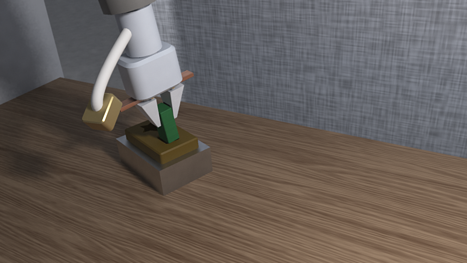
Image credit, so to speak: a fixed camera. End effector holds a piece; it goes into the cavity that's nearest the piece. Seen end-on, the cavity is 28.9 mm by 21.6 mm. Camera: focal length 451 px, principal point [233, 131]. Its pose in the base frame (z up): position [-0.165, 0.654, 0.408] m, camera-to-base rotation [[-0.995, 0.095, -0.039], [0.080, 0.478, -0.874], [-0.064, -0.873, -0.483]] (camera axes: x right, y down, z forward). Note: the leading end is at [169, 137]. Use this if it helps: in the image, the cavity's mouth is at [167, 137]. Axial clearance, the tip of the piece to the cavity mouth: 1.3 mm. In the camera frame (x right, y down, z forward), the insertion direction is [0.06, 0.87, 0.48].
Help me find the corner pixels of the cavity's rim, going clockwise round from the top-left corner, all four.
[156, 136], [168, 131], [179, 138], [166, 143]
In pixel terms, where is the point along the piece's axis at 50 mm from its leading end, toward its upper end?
[161, 109]
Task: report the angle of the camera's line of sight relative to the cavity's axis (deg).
61°
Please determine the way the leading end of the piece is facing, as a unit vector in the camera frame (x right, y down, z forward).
[0.15, 0.82, 0.55]
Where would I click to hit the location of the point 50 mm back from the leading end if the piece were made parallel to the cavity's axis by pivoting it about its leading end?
[165, 107]
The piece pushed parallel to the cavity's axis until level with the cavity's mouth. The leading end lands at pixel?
[169, 138]
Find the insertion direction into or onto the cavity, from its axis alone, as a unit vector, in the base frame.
[0.00, 0.00, -1.00]
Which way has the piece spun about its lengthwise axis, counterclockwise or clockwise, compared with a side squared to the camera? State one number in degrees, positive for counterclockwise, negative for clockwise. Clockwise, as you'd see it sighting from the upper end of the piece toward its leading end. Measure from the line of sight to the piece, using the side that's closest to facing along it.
25
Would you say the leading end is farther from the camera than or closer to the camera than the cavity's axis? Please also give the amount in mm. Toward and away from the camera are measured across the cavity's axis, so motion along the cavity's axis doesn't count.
Can't tell exactly from this view: probably between 13.0 mm closer and 1.0 mm farther. A closer look or another angle would help.
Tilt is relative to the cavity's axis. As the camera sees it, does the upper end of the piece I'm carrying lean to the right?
No
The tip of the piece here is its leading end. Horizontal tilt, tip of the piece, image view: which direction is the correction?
Left
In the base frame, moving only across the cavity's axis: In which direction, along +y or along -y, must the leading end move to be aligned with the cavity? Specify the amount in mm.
Can't tell exactly from this view: somewhere between 12.0 mm -y and 1.0 mm +y. A closer look or another angle would help.
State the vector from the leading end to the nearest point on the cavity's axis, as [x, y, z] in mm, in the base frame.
[3.1, -3.6, 0.0]
